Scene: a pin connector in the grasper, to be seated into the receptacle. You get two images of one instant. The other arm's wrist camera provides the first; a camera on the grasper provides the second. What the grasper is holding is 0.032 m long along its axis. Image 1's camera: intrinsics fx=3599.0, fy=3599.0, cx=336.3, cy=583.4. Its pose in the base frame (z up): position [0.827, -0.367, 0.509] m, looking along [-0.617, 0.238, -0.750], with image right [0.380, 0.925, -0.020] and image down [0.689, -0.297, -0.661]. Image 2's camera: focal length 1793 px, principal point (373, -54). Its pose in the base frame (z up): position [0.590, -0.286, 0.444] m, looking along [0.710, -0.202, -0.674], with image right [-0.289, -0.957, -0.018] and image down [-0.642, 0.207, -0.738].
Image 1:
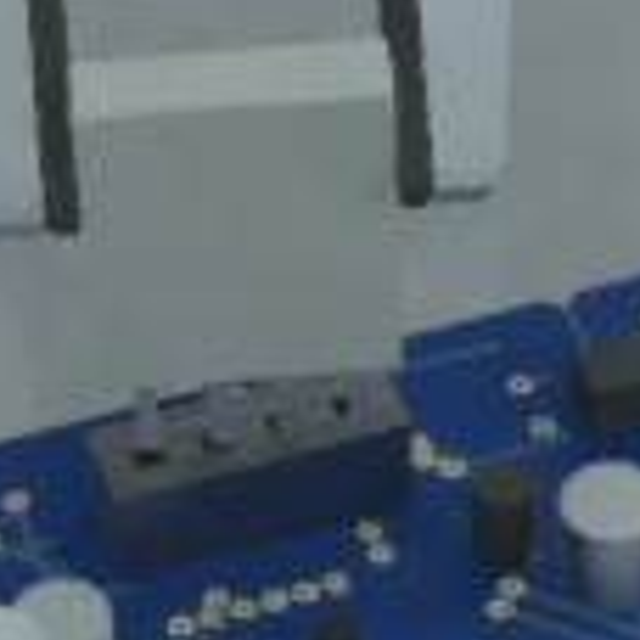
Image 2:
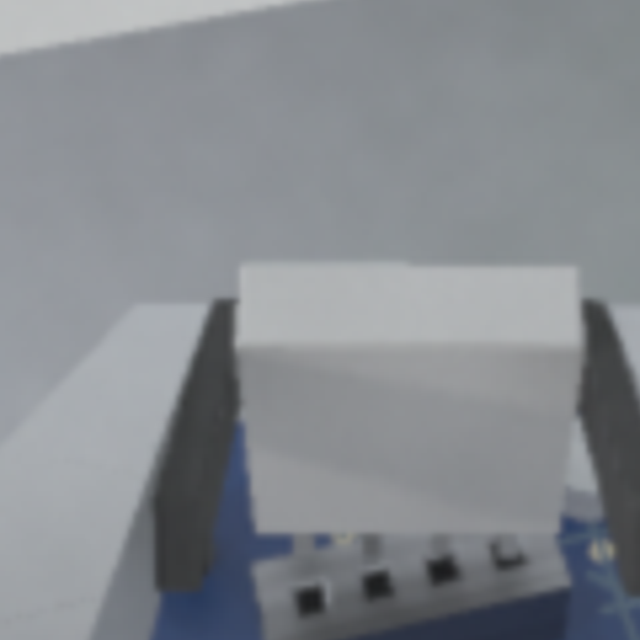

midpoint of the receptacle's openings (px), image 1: (249, 426)
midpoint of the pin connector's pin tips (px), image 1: (255, 433)
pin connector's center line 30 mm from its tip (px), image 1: (231, 105)
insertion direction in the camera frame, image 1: [0.02, 0.66, 0.75]
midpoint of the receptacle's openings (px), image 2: (410, 574)
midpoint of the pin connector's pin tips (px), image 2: (406, 546)
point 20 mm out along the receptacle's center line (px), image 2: (409, 424)
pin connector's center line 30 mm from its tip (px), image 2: (409, 325)
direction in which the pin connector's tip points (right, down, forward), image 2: [0.01, 0.70, 0.71]
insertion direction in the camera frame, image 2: [0.02, 0.74, 0.67]
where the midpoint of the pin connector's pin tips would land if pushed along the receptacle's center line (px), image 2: (406, 552)
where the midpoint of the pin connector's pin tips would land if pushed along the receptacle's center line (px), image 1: (255, 443)

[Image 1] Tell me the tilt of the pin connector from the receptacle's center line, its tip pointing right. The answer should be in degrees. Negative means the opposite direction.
1

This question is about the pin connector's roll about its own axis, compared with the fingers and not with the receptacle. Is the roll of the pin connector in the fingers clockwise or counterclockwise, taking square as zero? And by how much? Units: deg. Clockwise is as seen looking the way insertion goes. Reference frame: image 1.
0 degrees

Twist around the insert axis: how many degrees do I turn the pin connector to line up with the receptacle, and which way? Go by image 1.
14°, counterclockwise

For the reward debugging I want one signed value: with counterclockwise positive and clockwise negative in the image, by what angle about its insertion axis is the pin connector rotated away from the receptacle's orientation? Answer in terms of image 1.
-14°

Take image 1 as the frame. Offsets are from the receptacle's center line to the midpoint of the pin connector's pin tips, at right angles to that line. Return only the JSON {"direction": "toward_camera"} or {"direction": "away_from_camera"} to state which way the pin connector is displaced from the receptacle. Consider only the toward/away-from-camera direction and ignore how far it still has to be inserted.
{"direction": "toward_camera"}

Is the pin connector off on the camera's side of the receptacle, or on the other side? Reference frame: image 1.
the camera's side

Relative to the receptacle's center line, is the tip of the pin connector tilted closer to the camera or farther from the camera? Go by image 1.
closer

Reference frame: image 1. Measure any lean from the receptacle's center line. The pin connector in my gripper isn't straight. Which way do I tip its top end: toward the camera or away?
Toward the camera.

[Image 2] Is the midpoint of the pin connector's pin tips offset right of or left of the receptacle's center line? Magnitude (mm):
left, 0.3 mm
